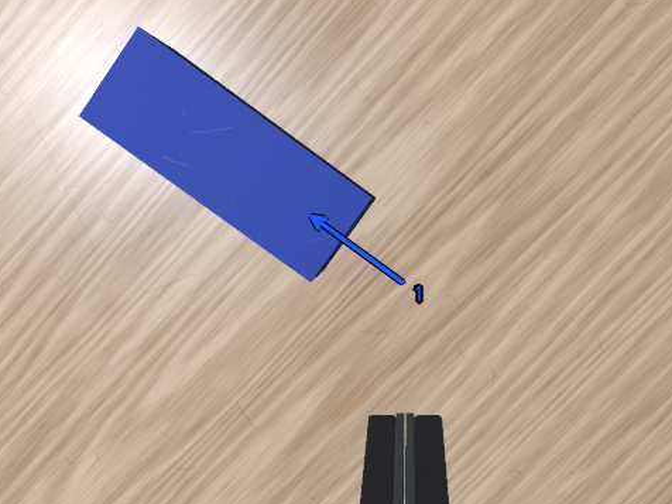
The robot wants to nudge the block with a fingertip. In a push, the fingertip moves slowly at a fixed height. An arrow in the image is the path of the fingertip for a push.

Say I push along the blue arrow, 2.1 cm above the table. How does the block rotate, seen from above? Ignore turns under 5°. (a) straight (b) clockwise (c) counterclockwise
a

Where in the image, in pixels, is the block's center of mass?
(239, 160)

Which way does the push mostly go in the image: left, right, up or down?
left

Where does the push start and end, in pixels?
From (402, 282) to (312, 216)
